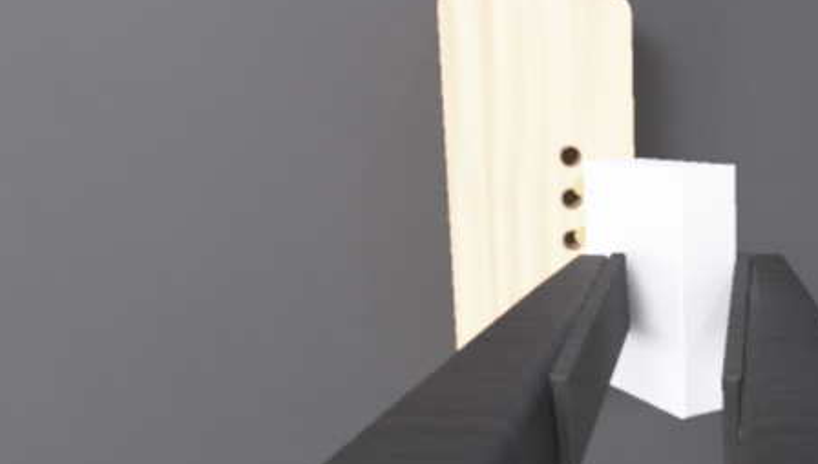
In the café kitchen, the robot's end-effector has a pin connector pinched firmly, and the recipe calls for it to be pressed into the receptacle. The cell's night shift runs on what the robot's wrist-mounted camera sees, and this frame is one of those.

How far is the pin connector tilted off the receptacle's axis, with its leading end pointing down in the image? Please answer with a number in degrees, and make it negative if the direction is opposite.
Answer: 0
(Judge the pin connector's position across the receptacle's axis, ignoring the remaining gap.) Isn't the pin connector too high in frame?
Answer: No
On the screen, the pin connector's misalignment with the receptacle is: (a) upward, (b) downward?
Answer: (b) downward
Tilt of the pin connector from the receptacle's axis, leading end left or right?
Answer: Left
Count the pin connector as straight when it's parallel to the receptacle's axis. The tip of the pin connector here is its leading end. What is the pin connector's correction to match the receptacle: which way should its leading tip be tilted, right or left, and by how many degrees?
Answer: Right, 22 degrees
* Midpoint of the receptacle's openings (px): (573, 220)
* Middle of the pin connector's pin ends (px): (585, 259)
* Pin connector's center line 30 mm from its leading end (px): (684, 286)
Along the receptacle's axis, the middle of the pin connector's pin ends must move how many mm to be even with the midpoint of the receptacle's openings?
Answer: Hard to tell when looking along the axis: about 19 to 38 mm. A side view would help.
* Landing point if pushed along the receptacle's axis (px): (573, 236)
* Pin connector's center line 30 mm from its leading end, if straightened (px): (604, 295)
